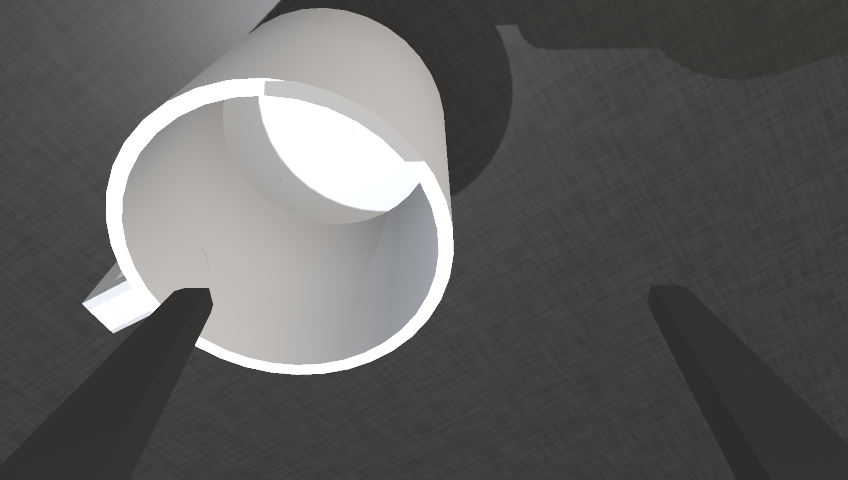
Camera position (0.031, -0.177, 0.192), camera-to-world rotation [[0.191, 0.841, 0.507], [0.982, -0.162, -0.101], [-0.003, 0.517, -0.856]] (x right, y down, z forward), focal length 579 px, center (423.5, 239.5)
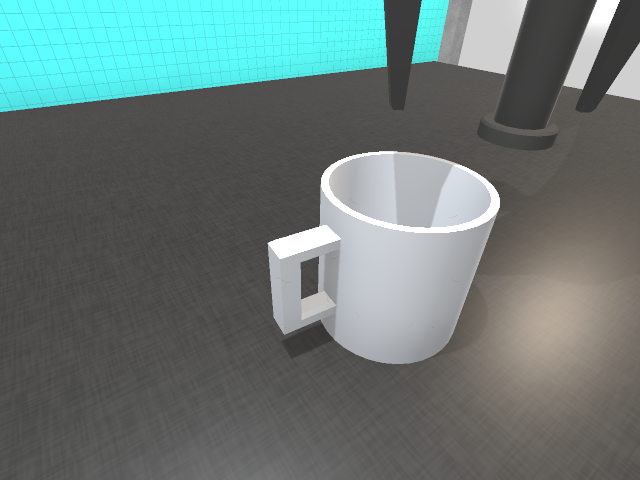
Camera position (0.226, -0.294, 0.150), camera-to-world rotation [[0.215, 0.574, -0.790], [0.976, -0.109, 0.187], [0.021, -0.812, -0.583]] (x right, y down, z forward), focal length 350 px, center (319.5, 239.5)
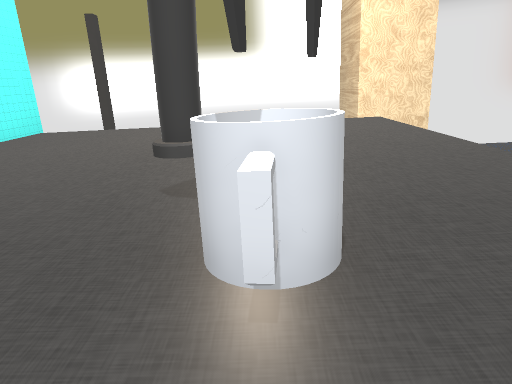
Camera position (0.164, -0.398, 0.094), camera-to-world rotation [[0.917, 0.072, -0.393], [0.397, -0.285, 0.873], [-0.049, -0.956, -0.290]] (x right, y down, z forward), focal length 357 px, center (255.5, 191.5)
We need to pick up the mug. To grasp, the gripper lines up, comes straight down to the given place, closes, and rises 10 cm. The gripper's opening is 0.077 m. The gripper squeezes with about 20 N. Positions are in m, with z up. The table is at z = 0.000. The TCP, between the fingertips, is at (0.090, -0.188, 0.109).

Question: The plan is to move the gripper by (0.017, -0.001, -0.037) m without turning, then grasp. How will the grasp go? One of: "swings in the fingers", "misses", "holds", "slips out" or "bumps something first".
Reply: holds

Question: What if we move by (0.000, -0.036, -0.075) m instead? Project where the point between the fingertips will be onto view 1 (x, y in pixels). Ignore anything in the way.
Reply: (307, 160)

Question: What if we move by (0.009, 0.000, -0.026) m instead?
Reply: (436, 257)
